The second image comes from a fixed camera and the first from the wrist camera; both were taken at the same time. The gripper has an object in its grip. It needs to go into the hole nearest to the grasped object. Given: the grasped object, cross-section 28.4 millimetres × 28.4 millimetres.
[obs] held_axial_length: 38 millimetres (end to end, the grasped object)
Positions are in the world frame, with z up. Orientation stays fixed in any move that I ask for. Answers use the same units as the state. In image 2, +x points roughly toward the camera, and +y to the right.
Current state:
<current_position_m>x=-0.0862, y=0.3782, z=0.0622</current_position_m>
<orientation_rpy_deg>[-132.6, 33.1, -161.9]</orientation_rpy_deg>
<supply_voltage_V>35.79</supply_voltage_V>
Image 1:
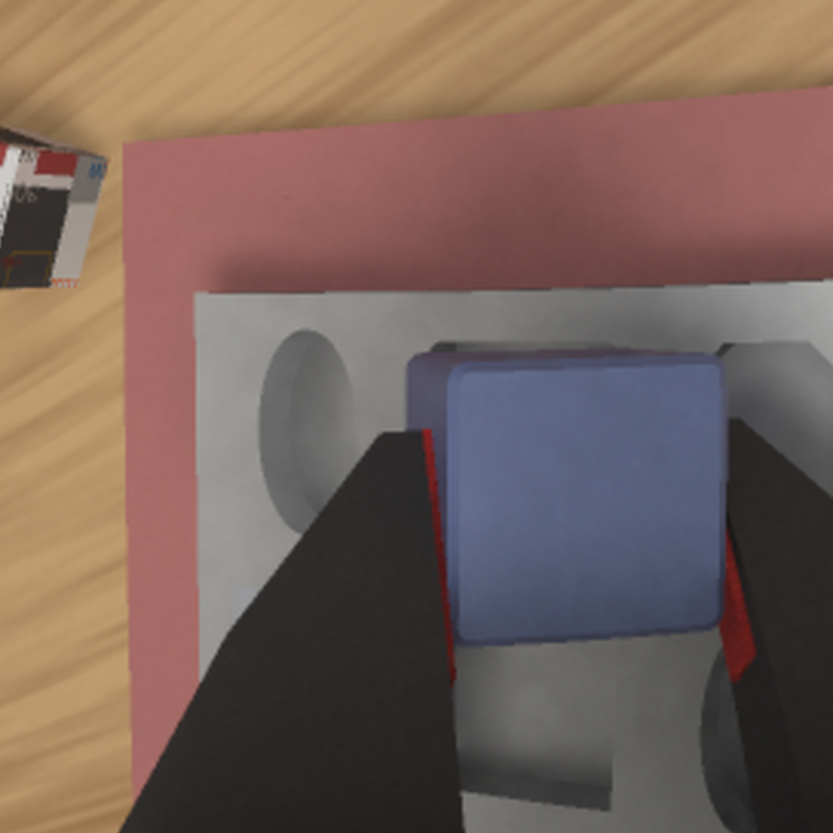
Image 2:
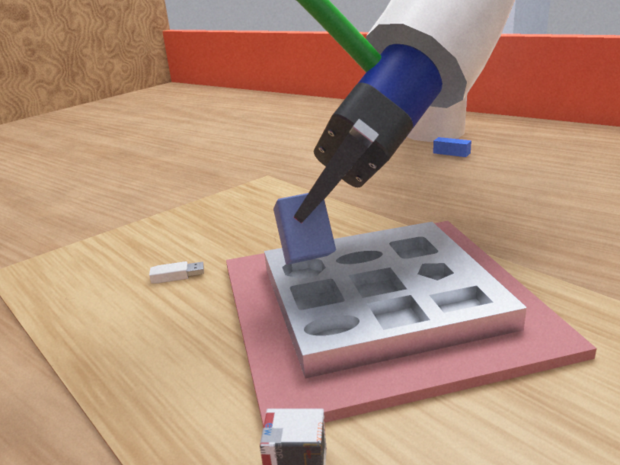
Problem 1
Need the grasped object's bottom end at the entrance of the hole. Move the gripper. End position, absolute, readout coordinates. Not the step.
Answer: x=-0.0788, y=0.3811, z=0.0414
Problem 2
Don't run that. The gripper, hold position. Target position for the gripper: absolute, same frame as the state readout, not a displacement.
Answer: x=-0.0862, y=0.3782, z=0.0622
